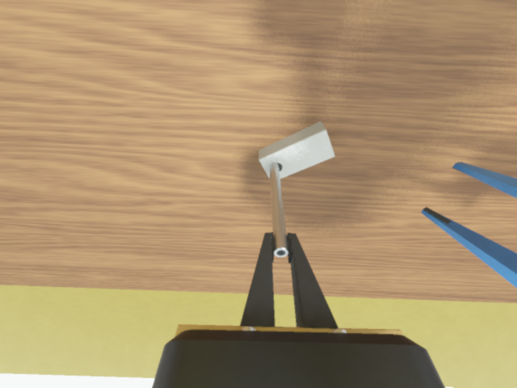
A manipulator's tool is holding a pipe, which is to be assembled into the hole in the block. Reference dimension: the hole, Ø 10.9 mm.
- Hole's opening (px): (277, 167)
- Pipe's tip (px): (274, 166)
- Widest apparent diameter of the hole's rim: 11 px
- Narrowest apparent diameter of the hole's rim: 9 px
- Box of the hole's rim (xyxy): [271, 163, 282, 172]
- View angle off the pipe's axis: 31 degrees
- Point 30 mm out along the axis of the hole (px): (278, 184)
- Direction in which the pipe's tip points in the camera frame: [0.02, -0.62, 0.79]
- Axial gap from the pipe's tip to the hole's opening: 3.0 mm
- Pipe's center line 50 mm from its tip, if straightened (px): (276, 198)
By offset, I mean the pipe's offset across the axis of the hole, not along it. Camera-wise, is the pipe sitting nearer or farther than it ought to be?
nearer
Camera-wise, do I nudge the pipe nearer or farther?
farther
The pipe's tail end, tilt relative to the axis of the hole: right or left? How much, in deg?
0 degrees
